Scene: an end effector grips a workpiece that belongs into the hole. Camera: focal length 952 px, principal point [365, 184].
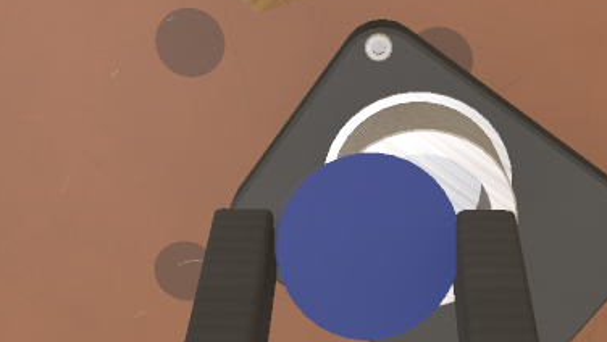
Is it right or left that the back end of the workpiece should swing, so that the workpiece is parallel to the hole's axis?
Left
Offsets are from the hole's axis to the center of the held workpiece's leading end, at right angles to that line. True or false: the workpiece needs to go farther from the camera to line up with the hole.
True
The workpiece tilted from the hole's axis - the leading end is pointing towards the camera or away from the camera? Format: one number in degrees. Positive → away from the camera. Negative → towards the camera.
+15.9
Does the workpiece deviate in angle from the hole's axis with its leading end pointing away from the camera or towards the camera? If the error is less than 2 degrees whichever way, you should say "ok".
Away
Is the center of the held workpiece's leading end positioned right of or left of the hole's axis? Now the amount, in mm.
Left, 15 mm
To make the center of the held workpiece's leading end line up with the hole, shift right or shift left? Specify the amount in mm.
Right, 15 mm
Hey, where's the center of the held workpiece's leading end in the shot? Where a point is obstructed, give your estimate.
[343, 234]
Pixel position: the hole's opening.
[422, 221]
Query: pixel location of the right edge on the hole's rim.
[492, 219]
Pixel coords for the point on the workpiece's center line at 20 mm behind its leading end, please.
[367, 245]
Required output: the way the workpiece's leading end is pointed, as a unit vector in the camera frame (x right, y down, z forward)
[-0.21, -0.03, 0.98]
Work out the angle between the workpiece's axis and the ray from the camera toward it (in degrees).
12.0 degrees
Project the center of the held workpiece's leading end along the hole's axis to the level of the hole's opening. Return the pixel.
[346, 198]
